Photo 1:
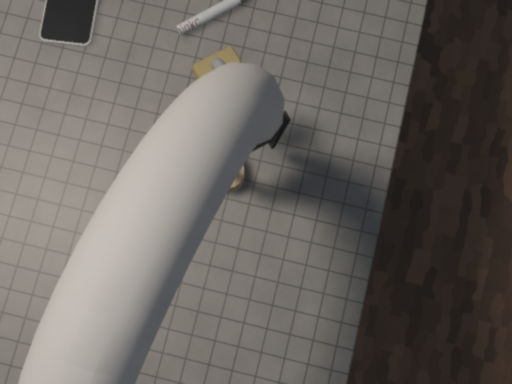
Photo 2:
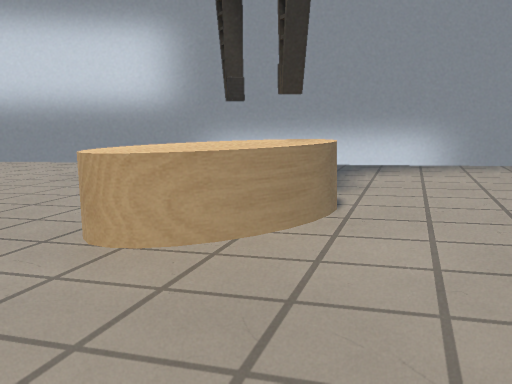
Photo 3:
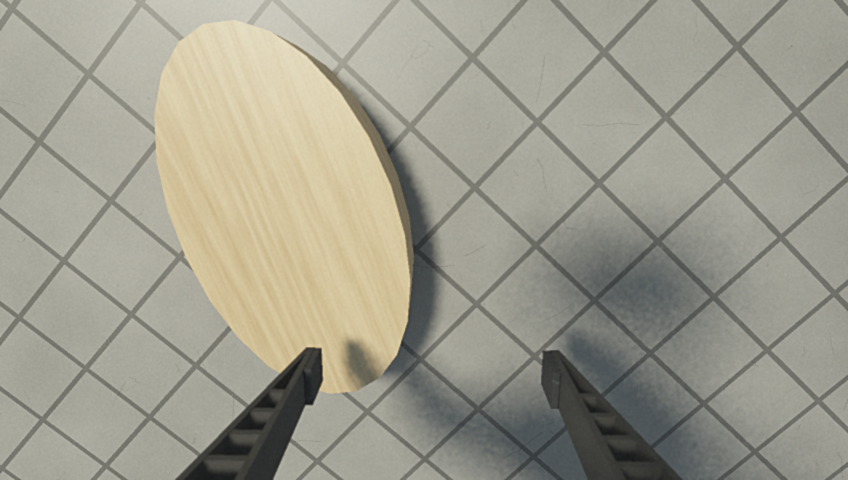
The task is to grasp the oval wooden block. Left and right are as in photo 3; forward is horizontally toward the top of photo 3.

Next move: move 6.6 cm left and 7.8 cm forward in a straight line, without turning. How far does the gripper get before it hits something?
All the way
